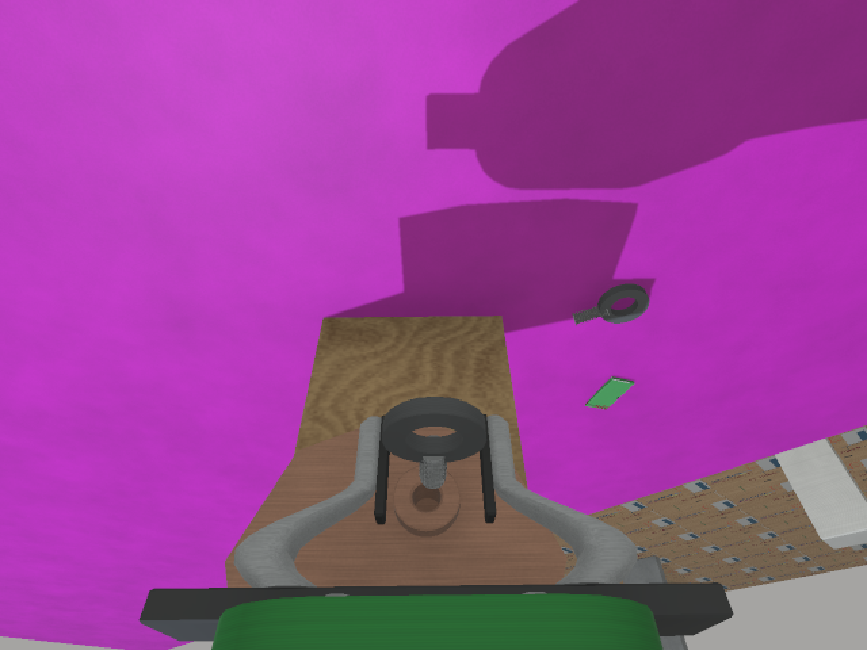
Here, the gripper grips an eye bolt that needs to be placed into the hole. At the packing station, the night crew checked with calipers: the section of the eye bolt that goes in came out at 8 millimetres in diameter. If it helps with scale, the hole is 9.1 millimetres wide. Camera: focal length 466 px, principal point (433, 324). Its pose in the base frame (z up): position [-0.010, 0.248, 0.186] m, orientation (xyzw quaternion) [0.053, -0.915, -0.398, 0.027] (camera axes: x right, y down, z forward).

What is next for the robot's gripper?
Shift the eye bolt 2.1 mm left and 0.7 mm toward the camera. Then slide it straight in.

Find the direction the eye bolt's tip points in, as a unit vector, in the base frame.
[-0.10, 0.99, -0.03]

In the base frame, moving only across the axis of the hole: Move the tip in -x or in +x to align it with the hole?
+x

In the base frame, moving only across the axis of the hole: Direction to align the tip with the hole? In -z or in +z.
+z

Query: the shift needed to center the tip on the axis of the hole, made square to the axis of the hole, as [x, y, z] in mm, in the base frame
[2.1, 0.3, 0.7]
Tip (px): (432, 476)
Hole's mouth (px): (426, 495)
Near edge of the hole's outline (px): (426, 510)
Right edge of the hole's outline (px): (441, 495)
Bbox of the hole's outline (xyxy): [412, 481, 441, 510]
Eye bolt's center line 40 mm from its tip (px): (435, 404)
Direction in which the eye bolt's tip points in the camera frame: [-0.01, 0.66, 0.75]
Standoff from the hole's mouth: 12.1 mm
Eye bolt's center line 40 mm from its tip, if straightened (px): (431, 400)
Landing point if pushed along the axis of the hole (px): (433, 493)
